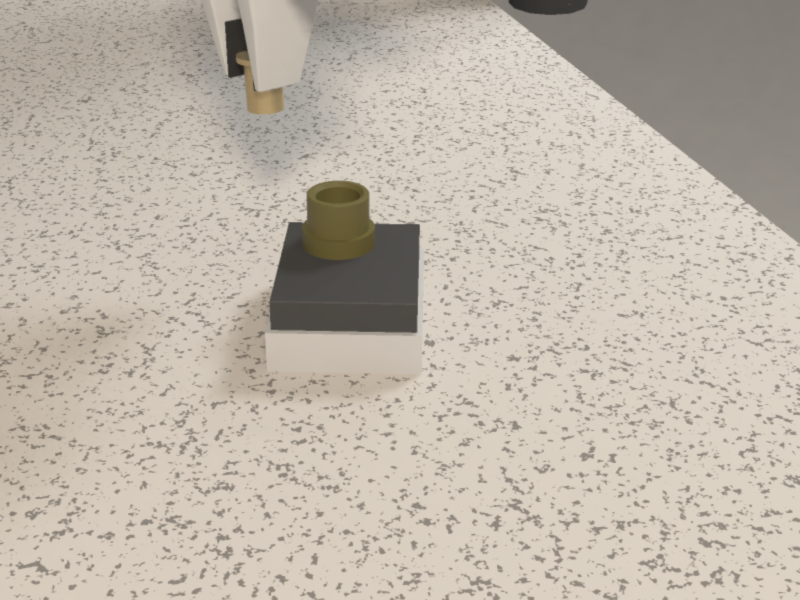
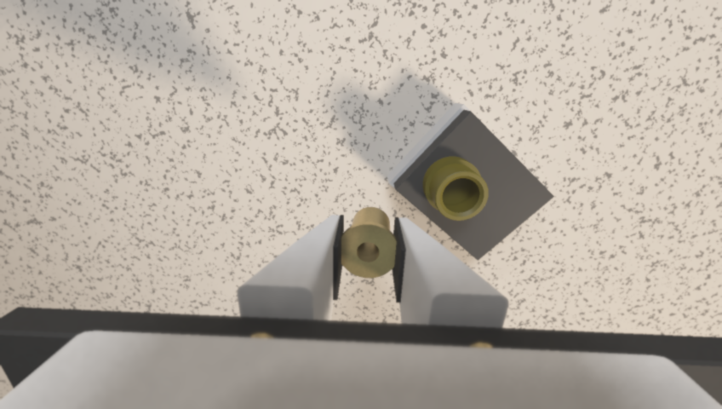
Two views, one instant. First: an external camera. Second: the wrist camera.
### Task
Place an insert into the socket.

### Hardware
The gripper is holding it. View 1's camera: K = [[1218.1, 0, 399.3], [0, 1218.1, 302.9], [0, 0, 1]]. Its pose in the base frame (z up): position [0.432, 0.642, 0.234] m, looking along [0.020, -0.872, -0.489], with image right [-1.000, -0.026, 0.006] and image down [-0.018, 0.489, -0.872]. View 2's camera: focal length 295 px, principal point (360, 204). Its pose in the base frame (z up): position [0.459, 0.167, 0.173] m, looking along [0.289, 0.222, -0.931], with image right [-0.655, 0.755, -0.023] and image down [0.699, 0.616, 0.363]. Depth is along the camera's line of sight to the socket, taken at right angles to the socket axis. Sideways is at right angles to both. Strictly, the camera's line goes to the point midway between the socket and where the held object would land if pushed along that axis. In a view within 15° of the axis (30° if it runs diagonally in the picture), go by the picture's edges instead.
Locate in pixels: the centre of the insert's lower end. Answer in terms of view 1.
(265, 108)
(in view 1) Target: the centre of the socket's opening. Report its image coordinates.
(337, 192)
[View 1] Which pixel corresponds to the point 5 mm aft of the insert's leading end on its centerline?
(264, 96)
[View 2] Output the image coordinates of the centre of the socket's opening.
(461, 196)
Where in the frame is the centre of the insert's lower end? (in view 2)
(371, 224)
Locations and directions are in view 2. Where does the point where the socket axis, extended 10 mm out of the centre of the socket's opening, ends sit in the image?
(469, 205)
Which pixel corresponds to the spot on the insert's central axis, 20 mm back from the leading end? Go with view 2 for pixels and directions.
(368, 250)
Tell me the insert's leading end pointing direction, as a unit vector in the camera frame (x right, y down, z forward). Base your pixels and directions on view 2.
[0.08, -0.36, 0.93]
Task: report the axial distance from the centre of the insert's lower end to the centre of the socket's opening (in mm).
21.9 mm
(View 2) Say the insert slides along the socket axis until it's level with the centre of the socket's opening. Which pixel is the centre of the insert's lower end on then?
(370, 203)
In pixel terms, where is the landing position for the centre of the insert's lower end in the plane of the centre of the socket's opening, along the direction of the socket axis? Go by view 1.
(268, 161)
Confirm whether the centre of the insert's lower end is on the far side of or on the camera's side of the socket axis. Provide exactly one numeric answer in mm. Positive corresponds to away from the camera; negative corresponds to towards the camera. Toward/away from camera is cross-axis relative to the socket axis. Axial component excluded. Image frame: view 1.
+31.2
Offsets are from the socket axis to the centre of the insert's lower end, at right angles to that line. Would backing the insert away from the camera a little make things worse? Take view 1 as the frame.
Yes
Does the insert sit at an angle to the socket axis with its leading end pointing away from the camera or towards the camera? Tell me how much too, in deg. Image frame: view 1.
towards, 3.0°
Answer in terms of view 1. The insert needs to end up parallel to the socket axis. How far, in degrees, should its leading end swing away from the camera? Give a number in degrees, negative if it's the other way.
+3.0
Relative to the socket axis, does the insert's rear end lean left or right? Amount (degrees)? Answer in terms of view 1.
left, 1.5°
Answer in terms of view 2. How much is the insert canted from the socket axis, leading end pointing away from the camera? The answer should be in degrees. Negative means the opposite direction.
+1.8
